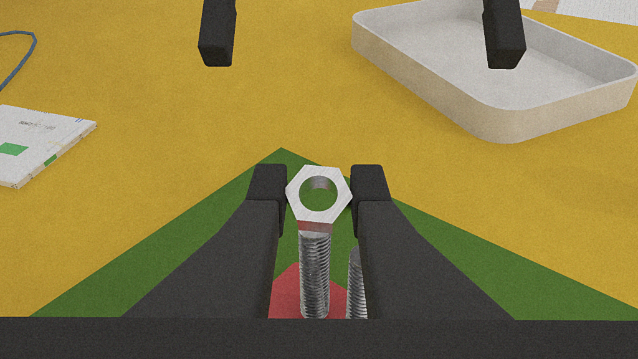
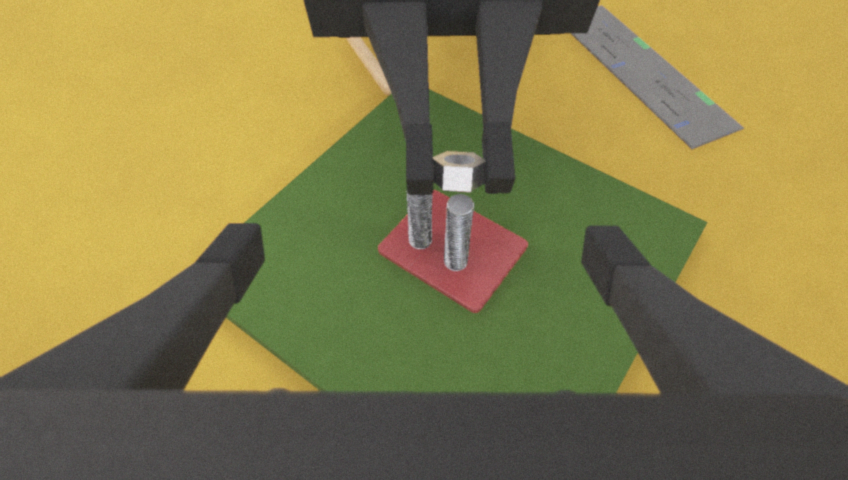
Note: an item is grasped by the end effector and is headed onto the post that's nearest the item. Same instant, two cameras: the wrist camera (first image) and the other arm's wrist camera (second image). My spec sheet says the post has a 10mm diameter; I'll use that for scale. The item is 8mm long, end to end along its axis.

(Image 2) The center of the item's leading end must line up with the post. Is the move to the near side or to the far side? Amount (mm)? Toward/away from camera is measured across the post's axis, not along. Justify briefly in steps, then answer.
Image 2: leading end at (458, 182), post at (460, 204)
Image 1: leading end at (319, 205), post at (314, 227)
Let g be the gap along the axis, d the offset away from image 2's camera, and s the offset to the right in image 2
s ≈ -1.4 mm
In image 2 it looks 7.2 mm out along the axis: 0.63 g + 0.78 d = 7.2
In image 1 it looks 6.2 mm out along the axis: 0.73 g - 0.68 d + 0.09 s = 6.2
Solving: g = 9.9 mm, d = 1.3 mm
Answer: near side, 1.3 mm
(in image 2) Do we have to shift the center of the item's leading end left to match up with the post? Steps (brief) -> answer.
Leading end at (458, 182), post at (460, 204)
Gap along the axis ≈ 9.9 mm
Pushed straight on, it lands at (456, 200)
Its miss has a component of 4.0 px left
Scale that way ≈ 2.79 px/mm
Offset = 4.0 / 2.79 = 1.4 mm
Answer: no
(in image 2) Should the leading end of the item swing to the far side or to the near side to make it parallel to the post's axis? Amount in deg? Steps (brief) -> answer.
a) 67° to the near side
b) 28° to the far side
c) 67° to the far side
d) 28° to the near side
If it were straight, the item would be seen about 41° from end-on
It's seen about 69° from end-on
Its top leans 69 - 41 = 28° to the far side, so its leading end points to the near side
Answer: b
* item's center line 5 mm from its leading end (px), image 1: (318, 198)
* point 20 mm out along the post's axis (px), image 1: (314, 173)
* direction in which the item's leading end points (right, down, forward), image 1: [0.03, 0.42, 0.91]
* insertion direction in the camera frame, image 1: [-0.01, 0.79, 0.61]
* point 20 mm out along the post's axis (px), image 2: (463, 165)
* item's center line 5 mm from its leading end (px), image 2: (458, 169)
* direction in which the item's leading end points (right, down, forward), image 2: [-0.02, 0.89, 0.46]
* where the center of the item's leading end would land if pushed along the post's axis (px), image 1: (319, 230)
